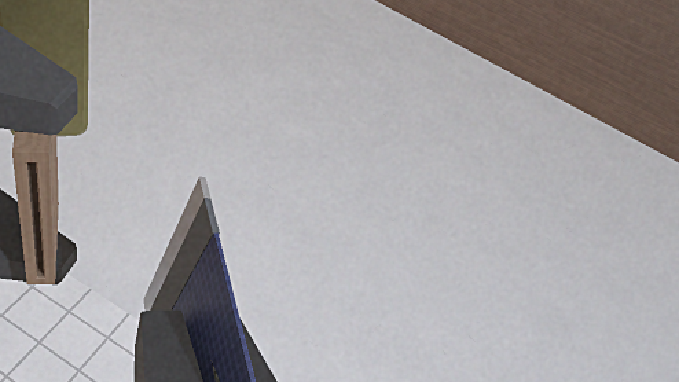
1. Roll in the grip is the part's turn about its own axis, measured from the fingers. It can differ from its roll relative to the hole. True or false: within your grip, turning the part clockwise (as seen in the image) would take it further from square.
True
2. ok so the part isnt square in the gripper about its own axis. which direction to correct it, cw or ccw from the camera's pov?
ccw
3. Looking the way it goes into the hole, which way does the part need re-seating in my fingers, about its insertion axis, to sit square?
Counterclockwise
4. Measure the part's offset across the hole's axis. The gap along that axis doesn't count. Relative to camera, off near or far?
Near
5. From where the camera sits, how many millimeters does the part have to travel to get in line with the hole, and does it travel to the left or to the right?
21.4 mm, to the left
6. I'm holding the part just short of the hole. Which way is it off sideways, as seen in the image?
Right.
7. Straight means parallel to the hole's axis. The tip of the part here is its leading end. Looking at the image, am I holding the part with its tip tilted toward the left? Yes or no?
Yes
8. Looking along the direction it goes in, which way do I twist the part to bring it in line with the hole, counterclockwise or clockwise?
Twist it 9.6° counterclockwise.
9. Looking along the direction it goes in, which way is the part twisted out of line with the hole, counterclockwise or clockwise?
It's twisted 9.6° clockwise out of line.
